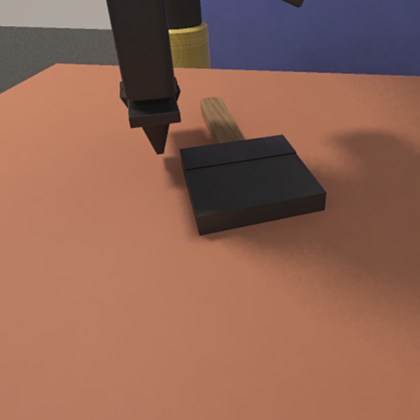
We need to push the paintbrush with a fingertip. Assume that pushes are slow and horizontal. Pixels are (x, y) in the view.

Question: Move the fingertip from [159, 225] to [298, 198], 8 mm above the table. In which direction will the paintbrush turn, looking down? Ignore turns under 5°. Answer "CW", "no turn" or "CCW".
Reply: CCW
